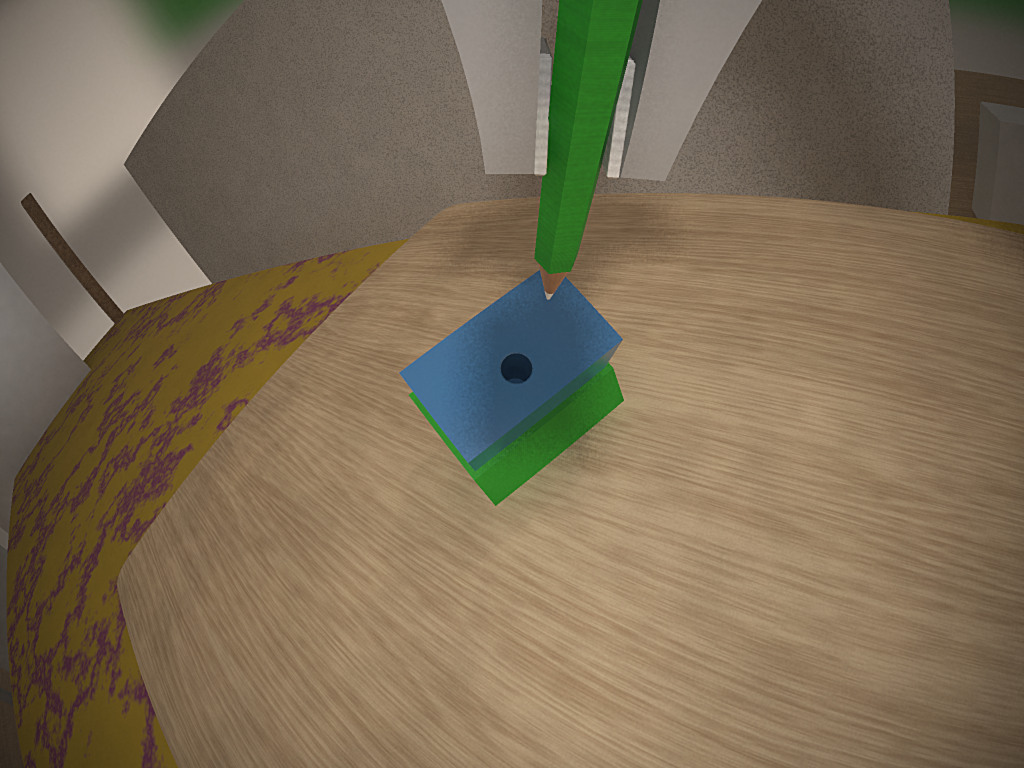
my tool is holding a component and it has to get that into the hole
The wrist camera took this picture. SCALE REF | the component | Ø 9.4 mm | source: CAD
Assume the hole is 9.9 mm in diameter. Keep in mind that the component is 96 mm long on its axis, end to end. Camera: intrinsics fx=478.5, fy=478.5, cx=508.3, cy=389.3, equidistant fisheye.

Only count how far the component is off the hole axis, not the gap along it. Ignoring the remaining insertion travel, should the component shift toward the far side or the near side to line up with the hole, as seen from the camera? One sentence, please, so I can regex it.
It should shift toward the near side.
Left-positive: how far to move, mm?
6.4 mm
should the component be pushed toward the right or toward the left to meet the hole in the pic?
toward the left
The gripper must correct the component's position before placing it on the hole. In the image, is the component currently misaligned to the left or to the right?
To the right
